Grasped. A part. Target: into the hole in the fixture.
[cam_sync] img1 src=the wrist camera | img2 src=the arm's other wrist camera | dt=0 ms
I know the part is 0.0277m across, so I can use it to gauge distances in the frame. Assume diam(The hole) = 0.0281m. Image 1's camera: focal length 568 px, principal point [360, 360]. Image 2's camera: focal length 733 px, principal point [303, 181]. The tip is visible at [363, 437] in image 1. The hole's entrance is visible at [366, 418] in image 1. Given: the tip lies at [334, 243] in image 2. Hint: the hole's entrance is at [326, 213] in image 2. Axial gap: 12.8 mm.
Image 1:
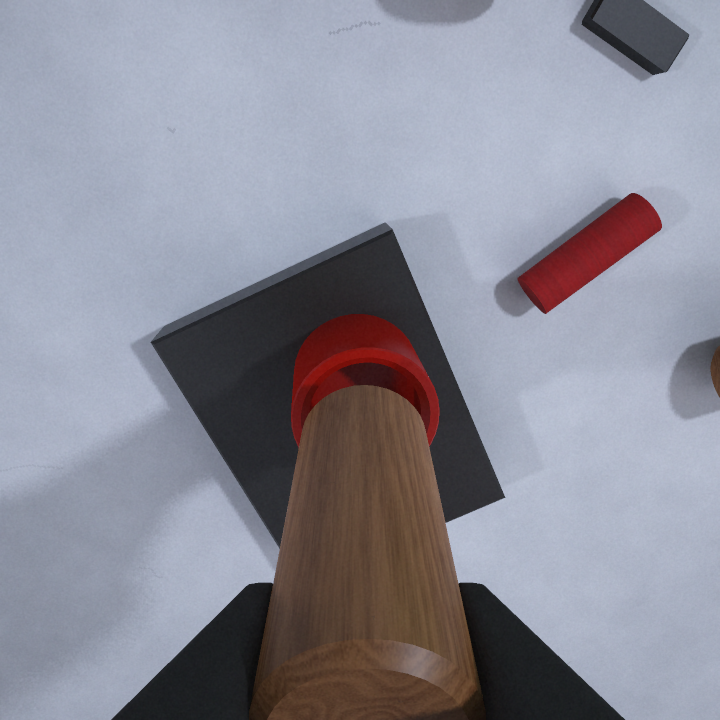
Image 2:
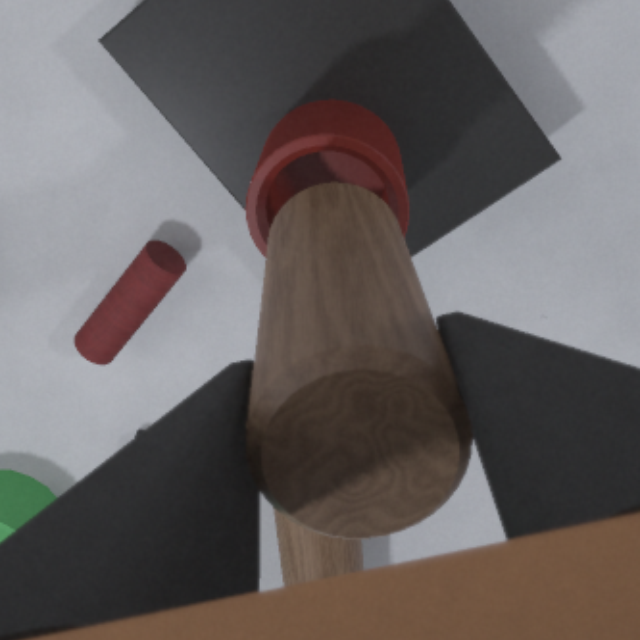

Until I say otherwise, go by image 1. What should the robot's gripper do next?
Swing the part's back end 5.2° to the right, pivoting on its tip. Shift the part 1 mm to the right and 2 mm away from the viewer. Then guide it straight in.
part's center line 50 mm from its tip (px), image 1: [366, 614]
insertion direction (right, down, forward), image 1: [-0.08, -0.34, 0.94]
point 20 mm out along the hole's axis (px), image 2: [323, 253]
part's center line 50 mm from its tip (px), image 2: [350, 373]
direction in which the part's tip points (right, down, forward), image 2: [0.00, -0.29, 0.96]
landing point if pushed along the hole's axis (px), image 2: [336, 218]
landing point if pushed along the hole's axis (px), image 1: [359, 412]
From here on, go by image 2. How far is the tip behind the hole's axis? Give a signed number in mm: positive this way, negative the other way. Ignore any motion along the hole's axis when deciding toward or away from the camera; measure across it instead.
1
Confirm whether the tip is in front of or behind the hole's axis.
behind
